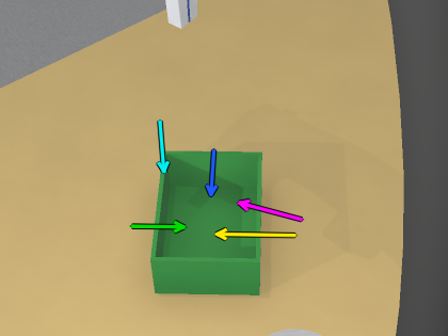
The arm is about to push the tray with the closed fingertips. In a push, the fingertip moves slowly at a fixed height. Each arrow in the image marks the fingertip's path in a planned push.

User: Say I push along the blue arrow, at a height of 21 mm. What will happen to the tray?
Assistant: It slides along with almost no turn.
